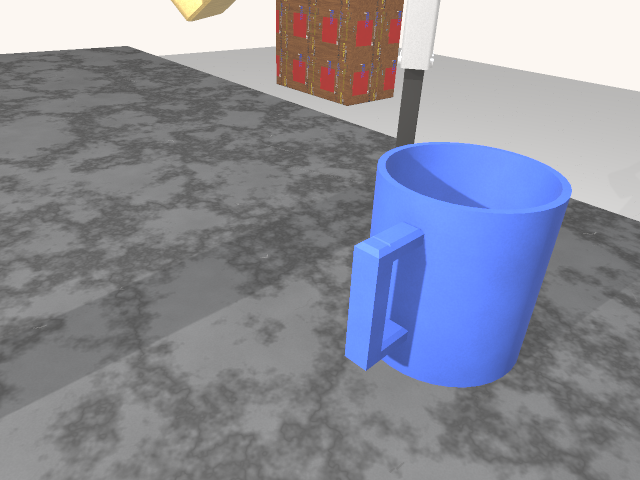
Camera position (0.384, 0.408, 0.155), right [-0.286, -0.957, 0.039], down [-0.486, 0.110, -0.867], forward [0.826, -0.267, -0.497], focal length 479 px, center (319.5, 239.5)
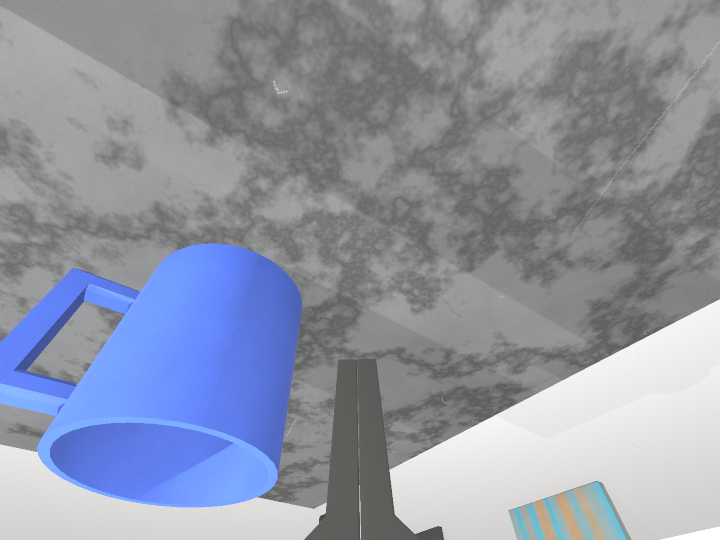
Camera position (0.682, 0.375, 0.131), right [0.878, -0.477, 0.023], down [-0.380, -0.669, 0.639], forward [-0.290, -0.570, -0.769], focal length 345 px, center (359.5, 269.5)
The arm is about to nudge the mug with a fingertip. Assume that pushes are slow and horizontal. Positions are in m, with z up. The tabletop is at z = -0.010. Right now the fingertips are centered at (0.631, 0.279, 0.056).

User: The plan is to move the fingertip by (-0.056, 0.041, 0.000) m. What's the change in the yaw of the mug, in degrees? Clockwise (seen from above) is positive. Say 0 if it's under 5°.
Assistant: -17
